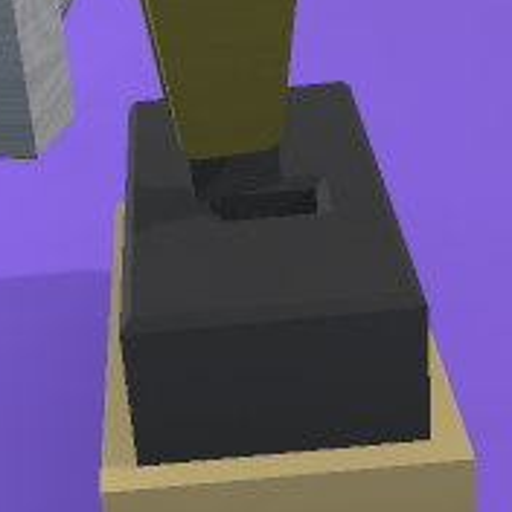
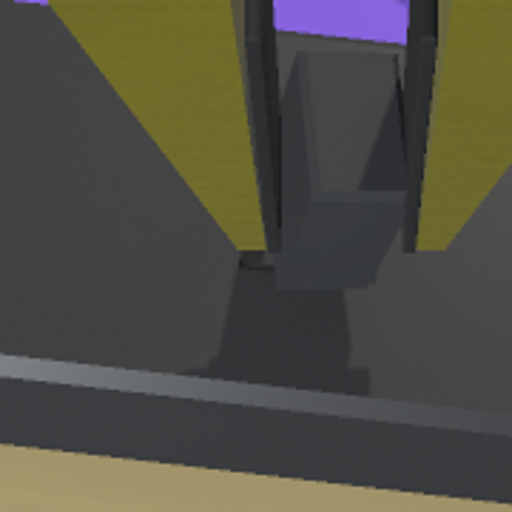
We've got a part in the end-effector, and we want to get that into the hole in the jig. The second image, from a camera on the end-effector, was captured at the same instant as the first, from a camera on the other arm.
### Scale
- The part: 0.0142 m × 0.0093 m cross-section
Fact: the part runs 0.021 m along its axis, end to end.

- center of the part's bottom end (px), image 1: (229, 180)
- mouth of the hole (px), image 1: (269, 197)
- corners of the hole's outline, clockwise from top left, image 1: (218, 188), (315, 178), (322, 207), (221, 217)
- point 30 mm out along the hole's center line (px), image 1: (255, 20)
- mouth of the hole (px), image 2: (318, 191)
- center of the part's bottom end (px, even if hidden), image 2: (313, 226)
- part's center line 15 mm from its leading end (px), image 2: (344, 154)
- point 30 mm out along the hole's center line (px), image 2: (313, 14)
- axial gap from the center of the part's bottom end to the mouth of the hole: 4.0 mm
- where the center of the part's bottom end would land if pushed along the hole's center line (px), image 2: (314, 244)
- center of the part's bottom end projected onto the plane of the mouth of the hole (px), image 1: (232, 202)

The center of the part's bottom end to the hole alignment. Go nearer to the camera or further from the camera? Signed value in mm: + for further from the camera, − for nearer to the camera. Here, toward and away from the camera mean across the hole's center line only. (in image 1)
0.5

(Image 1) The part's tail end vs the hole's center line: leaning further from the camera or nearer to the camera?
nearer

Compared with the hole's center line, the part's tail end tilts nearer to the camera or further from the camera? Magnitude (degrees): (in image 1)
12° nearer

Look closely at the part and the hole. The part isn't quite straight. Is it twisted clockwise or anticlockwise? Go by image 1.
anticlockwise

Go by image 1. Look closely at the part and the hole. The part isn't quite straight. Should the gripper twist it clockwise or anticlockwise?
clockwise

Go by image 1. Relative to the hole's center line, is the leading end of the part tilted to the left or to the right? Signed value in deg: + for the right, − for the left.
0

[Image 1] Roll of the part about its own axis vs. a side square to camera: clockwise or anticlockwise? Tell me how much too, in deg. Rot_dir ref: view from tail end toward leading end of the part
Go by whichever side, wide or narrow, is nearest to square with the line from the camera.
14° anticlockwise

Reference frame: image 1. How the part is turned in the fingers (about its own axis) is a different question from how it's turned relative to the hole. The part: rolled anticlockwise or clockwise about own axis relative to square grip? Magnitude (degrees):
6° anticlockwise

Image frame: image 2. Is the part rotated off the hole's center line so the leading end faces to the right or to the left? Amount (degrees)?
12° left

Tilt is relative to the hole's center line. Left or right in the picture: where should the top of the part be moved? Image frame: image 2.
Left
